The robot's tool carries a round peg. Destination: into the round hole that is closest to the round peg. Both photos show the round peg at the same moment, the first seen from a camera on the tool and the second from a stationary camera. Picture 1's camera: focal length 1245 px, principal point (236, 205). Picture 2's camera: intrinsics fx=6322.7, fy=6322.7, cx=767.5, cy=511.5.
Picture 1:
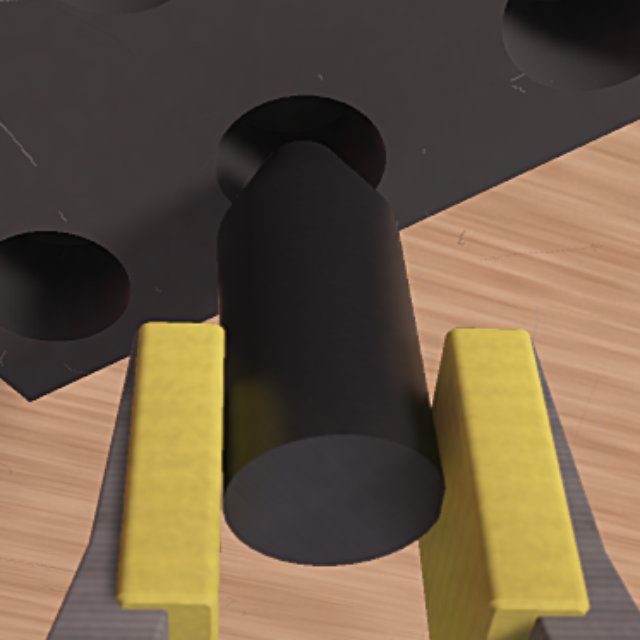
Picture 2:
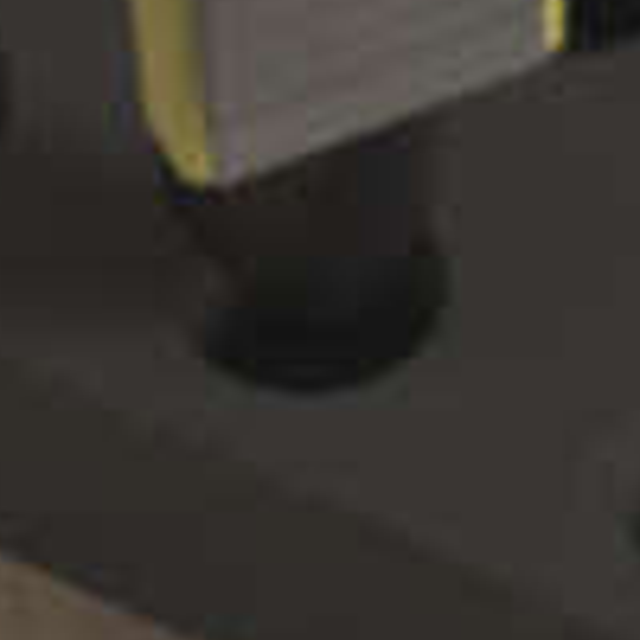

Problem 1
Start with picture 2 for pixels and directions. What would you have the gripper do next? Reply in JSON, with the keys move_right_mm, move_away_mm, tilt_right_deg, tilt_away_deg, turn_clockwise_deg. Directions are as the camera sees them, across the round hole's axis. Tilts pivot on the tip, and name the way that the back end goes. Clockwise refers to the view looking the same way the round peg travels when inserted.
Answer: {"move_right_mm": 0.0, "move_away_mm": 0.0, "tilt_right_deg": 0, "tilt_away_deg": 0, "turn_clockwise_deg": 0}
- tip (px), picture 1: (300, 170)
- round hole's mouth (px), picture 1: (300, 164)
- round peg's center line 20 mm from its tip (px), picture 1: (313, 301)
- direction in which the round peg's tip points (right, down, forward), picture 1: [-0.03, -0.66, 0.75]
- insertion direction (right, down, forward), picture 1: [-0.02, -0.67, 0.75]
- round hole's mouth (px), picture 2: (309, 285)
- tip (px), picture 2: (308, 274)
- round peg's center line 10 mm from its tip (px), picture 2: (303, 178)
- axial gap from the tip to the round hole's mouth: 1.1 mm
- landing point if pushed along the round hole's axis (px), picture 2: (309, 285)
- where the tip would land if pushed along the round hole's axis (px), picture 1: (300, 163)
